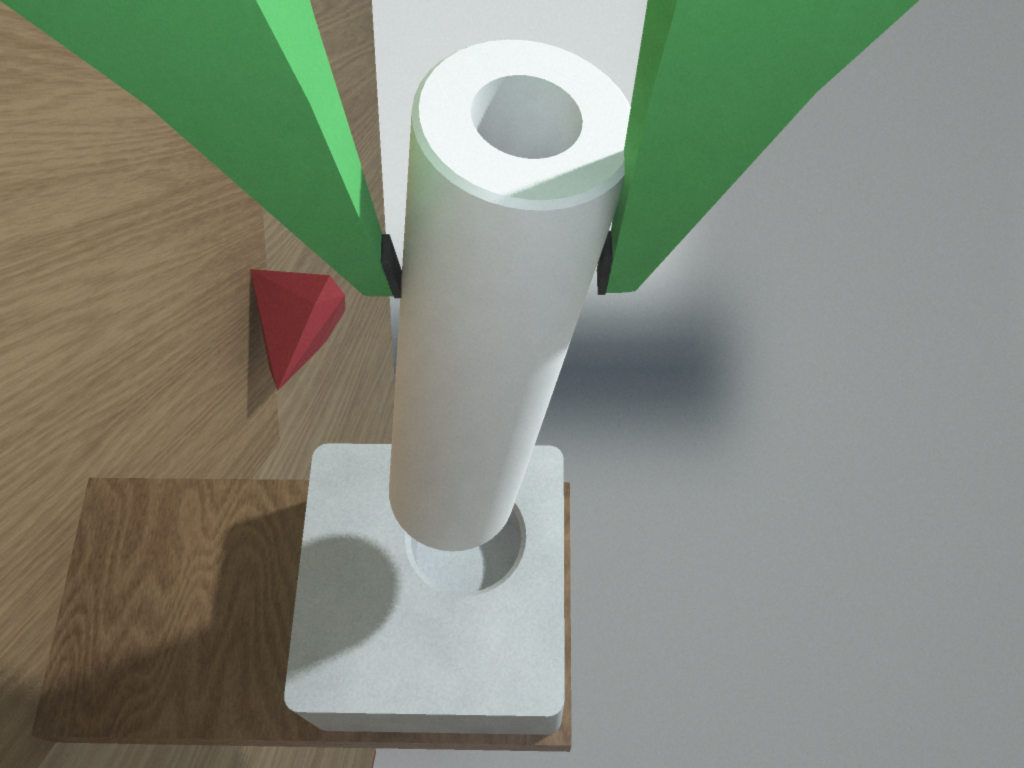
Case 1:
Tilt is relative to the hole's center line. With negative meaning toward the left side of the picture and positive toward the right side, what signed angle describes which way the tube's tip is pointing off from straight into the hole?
-9.4°
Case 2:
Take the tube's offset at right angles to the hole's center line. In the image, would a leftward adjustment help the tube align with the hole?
No
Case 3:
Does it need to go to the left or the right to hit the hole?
right
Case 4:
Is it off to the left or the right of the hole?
left
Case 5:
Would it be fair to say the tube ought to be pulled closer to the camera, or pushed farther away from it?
pushed
